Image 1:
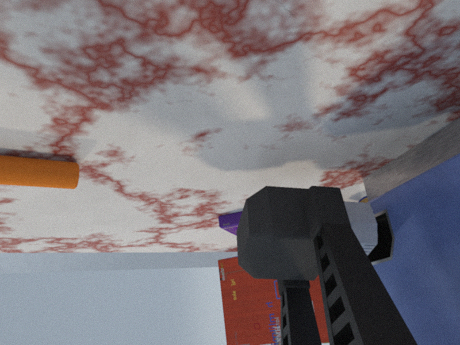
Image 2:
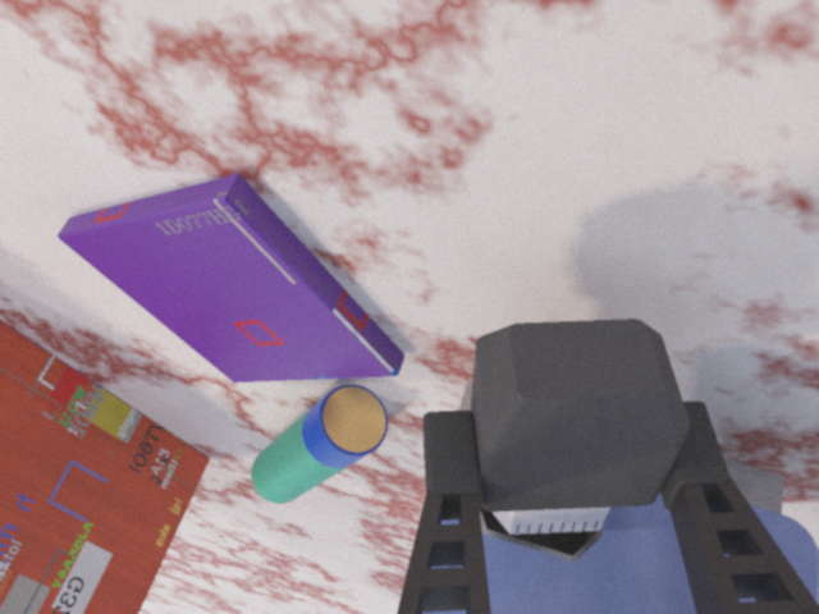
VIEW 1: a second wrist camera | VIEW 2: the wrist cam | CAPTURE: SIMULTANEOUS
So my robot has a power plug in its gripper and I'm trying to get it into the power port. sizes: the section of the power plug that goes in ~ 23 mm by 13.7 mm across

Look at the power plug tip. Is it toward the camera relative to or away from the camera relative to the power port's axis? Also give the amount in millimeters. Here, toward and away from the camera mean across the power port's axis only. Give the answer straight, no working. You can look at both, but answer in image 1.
toward, 1 mm
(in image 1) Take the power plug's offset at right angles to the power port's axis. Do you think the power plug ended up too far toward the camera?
Yes
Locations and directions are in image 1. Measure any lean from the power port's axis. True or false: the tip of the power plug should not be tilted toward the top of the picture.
False
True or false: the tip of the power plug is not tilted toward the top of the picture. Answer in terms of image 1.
True
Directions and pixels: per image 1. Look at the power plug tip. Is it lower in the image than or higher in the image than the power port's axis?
higher
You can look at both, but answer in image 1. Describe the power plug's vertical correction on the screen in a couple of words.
Move it down
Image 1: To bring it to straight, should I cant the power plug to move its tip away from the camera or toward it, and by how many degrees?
Tip away from the camera, 8.0°
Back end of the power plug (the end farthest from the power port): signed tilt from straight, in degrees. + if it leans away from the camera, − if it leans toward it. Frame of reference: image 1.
8.0°
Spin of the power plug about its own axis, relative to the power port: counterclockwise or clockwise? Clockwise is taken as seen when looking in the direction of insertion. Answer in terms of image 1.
counterclockwise
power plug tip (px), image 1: (362, 238)
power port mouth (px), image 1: (370, 241)
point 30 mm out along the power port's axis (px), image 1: (292, 246)
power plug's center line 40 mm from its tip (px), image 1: (248, 233)
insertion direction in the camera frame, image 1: [0.96, -0.01, 0.29]
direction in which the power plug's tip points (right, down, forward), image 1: [0.99, 0.07, 0.14]
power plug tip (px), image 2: (549, 497)
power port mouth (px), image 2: (537, 506)
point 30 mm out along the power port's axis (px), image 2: (575, 446)
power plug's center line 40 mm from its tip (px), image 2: (581, 366)
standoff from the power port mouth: 4 mm
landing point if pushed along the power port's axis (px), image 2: (544, 504)
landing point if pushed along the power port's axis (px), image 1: (371, 238)
